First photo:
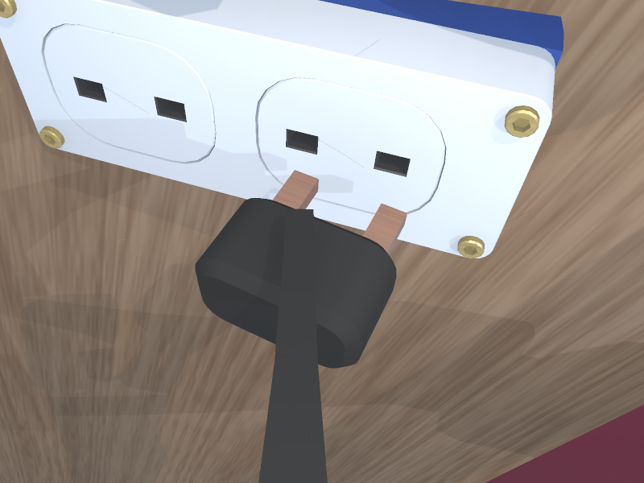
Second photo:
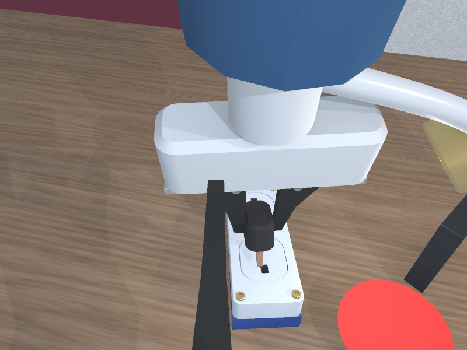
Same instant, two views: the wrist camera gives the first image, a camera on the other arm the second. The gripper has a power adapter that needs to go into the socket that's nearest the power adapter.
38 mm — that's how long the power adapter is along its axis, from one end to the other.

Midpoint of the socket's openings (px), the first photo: (346, 152)
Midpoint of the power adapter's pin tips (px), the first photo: (349, 195)
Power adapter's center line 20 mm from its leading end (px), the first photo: (311, 257)
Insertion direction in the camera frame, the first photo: [0.29, -0.72, 0.63]
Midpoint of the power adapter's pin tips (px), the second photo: (257, 254)
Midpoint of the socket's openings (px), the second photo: (262, 257)
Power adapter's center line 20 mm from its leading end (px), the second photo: (257, 232)
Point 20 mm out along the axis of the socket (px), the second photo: (264, 240)
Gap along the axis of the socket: 8.7 mm
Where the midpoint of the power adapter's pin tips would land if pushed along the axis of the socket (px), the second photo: (257, 261)
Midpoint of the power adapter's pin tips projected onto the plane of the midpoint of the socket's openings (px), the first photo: (359, 171)

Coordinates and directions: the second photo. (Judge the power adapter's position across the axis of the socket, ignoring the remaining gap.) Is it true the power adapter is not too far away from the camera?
Yes

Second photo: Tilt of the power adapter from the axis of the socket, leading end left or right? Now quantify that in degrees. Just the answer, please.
4 degrees right

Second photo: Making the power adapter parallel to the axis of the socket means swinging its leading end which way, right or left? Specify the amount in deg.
4 degrees left

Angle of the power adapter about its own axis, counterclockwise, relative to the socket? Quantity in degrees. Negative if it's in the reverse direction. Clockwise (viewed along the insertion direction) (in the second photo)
0

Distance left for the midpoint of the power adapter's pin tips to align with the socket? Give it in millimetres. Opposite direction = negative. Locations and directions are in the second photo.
-4.0

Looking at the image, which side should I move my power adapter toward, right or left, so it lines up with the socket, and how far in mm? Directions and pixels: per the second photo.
Right, 4.0 mm

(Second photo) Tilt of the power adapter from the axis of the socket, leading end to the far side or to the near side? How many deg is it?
8 degrees to the near side

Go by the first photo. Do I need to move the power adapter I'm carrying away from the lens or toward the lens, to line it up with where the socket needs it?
I need to move it toward the lens.

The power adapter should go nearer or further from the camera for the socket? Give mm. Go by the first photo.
Nearer, 4.0 mm.

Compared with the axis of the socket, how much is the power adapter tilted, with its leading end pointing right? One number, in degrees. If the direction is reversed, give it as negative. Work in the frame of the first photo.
8
